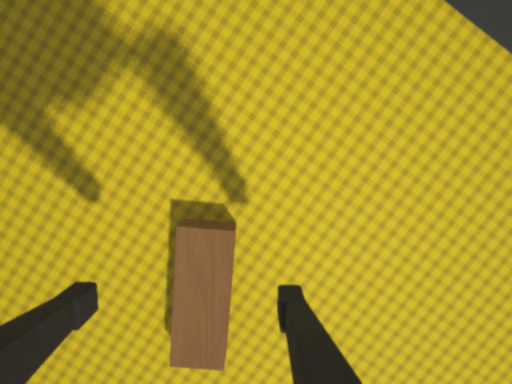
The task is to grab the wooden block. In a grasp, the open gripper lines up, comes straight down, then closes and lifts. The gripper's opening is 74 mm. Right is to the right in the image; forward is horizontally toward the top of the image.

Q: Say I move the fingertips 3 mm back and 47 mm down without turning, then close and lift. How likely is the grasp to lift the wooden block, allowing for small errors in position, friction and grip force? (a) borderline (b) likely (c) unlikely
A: b

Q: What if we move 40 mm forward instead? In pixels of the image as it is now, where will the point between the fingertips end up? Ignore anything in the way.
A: (185, 202)

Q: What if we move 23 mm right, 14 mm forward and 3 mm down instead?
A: (243, 263)

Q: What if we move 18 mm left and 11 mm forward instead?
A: (142, 272)

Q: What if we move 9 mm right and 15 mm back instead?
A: (211, 331)

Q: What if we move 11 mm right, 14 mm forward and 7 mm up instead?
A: (211, 272)
